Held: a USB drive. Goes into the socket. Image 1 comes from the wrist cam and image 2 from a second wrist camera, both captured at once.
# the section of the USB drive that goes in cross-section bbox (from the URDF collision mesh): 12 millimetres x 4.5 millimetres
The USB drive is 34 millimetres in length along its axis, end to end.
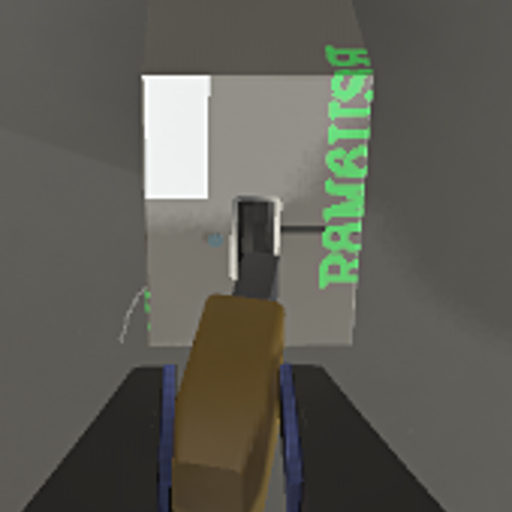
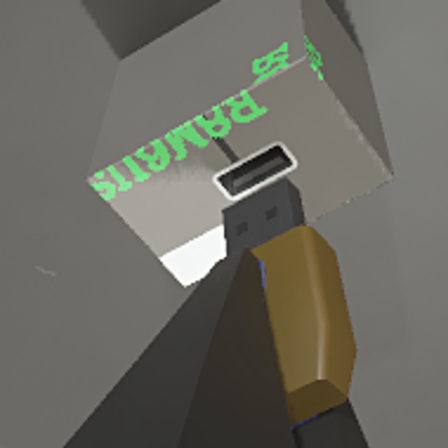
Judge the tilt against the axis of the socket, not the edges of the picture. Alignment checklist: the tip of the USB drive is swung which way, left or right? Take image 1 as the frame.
right
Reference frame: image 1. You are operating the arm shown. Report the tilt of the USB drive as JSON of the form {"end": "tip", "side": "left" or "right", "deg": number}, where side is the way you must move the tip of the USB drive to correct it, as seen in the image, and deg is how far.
{"end": "tip", "side": "left", "deg": 11}
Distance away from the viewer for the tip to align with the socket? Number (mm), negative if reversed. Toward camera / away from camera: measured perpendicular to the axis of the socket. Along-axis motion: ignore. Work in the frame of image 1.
-1.3
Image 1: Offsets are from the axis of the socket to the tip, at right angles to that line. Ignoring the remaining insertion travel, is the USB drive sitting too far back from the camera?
Yes.
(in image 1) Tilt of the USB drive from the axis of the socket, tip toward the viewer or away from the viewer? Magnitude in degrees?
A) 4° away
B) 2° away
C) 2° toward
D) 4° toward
B
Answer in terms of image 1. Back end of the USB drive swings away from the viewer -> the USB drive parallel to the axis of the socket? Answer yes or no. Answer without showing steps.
Yes
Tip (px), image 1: [260, 290]
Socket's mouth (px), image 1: [255, 239]
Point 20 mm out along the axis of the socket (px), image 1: [262, 347]
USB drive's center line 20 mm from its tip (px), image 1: [232, 408]
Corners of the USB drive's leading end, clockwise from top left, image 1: [243, 249], [279, 253], [276, 330], [241, 325]
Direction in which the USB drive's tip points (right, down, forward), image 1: [0.17, -0.41, 0.90]
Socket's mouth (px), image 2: [255, 171]
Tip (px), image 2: [260, 199]
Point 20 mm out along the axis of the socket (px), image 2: [255, 255]
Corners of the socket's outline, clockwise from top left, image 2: [215, 178], [278, 143], [294, 164], [232, 197]
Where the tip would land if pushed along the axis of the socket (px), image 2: [260, 166]
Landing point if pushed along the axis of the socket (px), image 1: [257, 246]
